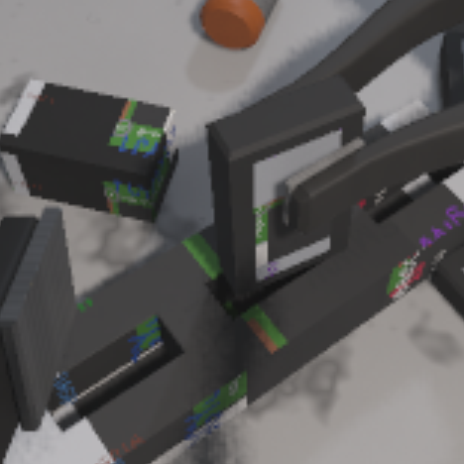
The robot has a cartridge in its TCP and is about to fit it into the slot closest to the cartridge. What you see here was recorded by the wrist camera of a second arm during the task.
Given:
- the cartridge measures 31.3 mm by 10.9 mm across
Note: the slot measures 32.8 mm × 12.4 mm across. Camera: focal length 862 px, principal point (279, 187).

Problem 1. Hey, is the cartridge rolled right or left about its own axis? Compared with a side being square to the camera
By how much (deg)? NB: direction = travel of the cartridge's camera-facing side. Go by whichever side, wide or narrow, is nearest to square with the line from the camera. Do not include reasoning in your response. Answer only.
right, 28°
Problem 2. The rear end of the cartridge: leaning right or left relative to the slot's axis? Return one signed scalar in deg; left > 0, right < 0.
1
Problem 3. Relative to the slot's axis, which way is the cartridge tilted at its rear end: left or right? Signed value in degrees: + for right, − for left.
-1
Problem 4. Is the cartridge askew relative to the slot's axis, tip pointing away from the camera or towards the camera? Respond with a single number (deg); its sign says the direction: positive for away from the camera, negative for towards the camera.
-1
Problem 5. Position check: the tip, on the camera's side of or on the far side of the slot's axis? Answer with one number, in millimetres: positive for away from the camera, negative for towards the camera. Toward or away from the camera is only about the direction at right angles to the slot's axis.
2
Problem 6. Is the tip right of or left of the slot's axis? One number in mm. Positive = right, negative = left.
3
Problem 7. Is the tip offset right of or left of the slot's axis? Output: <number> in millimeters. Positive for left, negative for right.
-3
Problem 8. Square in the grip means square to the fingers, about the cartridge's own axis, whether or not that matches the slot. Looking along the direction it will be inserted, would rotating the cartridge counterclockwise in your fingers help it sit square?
Yes
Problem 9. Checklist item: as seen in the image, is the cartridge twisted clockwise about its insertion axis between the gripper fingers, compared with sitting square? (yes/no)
Yes
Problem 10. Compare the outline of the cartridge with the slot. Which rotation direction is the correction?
Counterclockwise
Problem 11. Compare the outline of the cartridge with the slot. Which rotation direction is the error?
Clockwise
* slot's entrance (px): (271, 266)
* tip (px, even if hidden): (283, 259)
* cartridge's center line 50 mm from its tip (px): (286, 134)
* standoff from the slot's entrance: 0 mm
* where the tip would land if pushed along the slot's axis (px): (283, 259)
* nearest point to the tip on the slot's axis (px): (271, 266)
